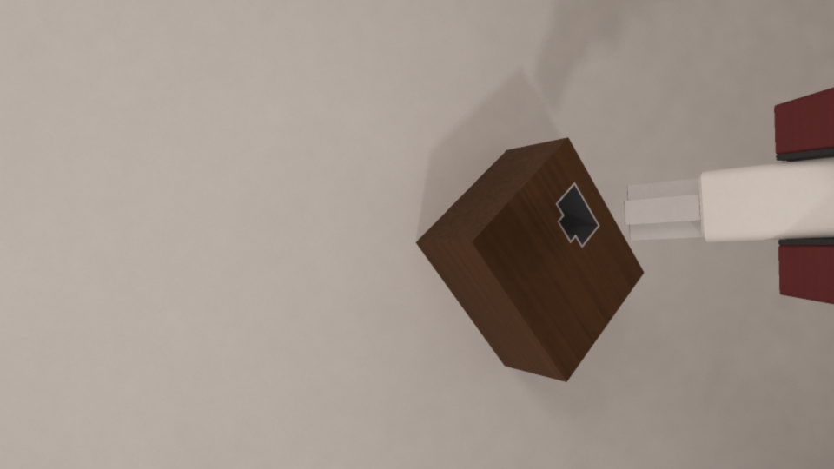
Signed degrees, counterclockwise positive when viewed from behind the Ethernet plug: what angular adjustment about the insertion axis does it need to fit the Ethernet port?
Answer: +39

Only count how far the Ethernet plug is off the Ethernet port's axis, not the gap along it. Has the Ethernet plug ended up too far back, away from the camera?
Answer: Yes

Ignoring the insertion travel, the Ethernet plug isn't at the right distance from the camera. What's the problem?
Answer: It's too far from the camera.

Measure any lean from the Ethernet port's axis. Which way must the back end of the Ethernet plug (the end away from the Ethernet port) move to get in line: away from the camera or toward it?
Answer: Toward it
